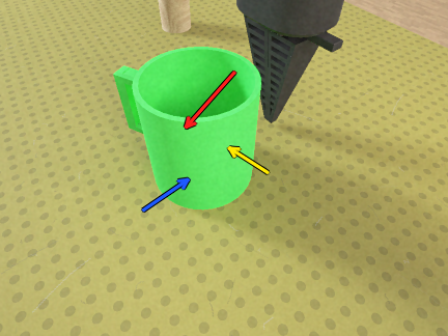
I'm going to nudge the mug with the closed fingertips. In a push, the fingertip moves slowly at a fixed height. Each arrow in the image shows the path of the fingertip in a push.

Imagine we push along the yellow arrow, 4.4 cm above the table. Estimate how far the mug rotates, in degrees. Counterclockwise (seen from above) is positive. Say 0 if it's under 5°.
0
